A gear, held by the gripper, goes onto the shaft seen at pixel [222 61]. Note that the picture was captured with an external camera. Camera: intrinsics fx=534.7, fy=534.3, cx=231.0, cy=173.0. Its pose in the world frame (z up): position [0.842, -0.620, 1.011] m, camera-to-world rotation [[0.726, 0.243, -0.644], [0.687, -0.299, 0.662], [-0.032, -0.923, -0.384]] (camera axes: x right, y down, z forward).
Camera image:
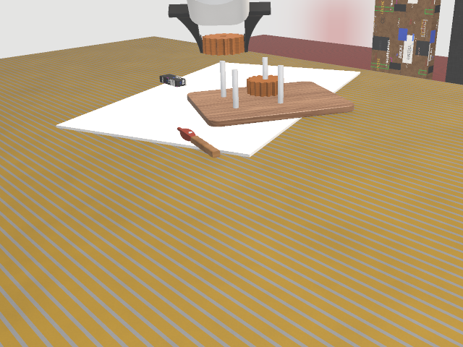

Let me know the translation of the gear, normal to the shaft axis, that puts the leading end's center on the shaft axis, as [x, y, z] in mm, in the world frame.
[-30.9, 28.8, 0.0]
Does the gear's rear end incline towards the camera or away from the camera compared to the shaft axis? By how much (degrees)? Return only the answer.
0 degrees
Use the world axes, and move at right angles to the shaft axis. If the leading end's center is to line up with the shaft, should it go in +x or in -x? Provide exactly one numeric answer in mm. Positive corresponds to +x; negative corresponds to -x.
-31
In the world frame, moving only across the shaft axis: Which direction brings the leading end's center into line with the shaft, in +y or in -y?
+y
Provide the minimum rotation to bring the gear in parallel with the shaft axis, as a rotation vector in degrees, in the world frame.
[0, 0, 0]
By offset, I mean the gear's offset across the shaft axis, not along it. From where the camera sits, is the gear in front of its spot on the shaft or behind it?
in front
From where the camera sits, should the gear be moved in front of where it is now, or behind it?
behind
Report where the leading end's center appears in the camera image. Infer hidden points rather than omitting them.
[223, 51]
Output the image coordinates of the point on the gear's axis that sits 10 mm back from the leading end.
[223, 41]
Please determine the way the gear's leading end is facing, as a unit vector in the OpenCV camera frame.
[0.03, 0.92, 0.38]
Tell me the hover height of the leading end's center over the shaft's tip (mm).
17 mm
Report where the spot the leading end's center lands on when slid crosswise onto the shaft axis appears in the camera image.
[221, 45]
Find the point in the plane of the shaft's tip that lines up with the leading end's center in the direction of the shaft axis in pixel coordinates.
[224, 68]
